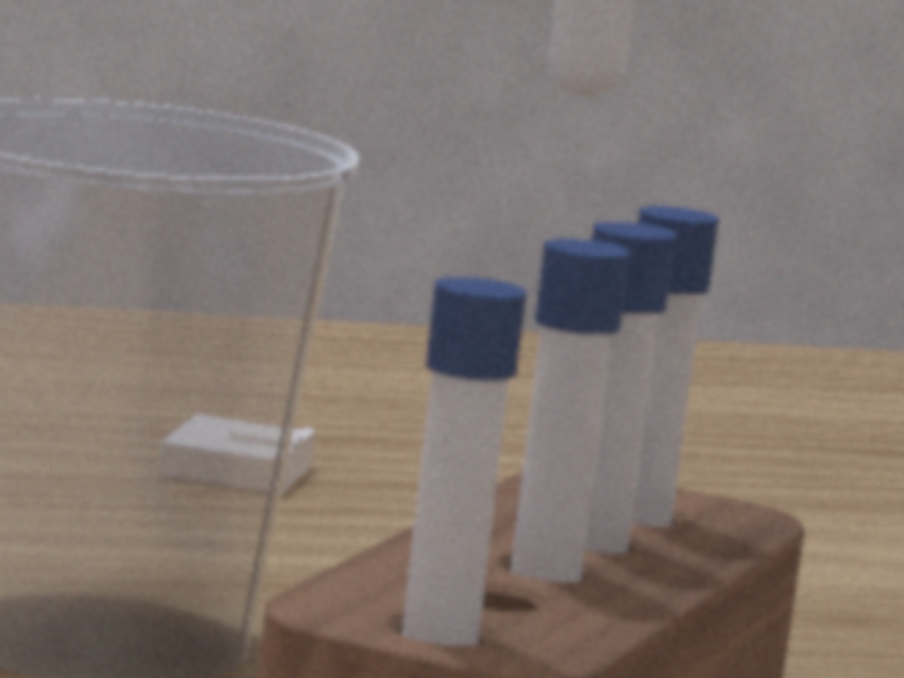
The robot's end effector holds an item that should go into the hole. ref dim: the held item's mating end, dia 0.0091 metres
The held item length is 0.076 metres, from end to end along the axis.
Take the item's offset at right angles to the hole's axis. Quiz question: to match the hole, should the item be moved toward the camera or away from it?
Away from it
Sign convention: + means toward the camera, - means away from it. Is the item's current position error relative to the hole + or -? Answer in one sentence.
The error is +.
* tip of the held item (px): (583, 94)
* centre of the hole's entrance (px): (496, 596)
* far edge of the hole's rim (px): (497, 584)
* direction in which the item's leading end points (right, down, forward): [-0.09, 0.95, 0.31]
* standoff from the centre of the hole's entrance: 64 mm
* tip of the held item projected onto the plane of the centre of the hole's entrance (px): (520, 612)
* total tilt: 0°
